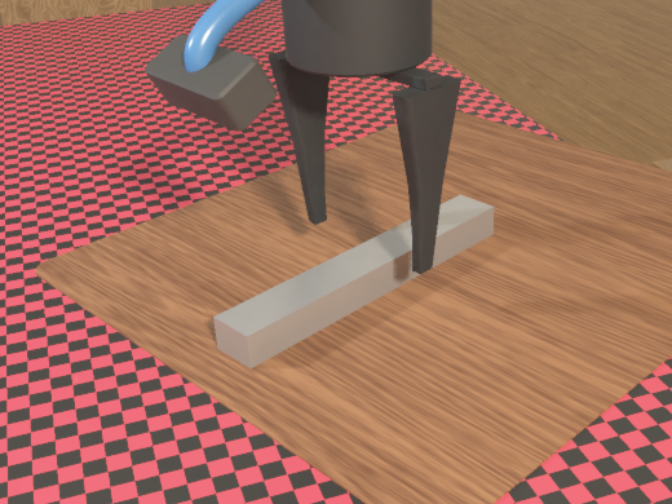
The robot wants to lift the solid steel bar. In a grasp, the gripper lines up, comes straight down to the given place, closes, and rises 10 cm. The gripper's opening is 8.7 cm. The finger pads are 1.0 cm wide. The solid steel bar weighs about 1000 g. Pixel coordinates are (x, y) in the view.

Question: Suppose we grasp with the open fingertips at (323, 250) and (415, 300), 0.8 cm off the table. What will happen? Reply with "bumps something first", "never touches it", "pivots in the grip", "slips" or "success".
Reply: success
